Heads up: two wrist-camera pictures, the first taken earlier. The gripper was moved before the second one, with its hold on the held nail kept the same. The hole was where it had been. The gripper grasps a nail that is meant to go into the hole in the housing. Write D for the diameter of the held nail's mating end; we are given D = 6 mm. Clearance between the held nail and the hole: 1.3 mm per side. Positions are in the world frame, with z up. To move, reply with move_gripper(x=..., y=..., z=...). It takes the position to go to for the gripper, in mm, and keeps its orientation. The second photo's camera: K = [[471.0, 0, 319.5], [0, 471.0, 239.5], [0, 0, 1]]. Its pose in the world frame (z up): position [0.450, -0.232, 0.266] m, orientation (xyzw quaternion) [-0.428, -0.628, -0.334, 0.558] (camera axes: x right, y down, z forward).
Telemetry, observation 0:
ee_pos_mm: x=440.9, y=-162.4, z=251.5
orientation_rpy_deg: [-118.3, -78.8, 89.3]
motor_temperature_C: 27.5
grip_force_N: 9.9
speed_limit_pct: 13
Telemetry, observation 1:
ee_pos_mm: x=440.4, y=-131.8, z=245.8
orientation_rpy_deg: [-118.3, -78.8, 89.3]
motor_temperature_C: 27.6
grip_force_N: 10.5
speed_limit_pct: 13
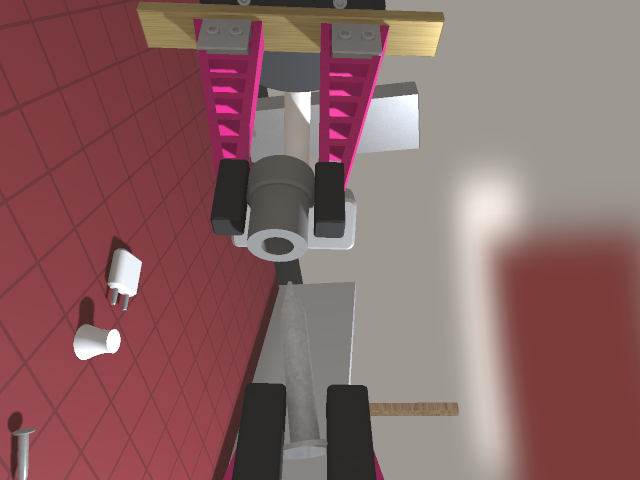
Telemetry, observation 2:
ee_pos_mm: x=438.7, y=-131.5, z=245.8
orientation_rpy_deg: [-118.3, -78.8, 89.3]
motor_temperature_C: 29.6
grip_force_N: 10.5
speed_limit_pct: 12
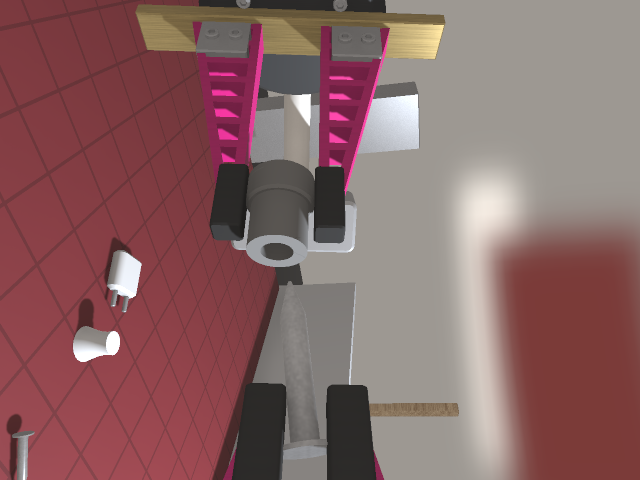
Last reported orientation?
[-118.3, -78.8, 89.3]
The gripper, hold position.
move_gripper(x=438.7, y=-131.5, z=245.8)
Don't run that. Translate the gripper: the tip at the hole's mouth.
move_gripper(x=429.3, y=-128.8, z=241.4)
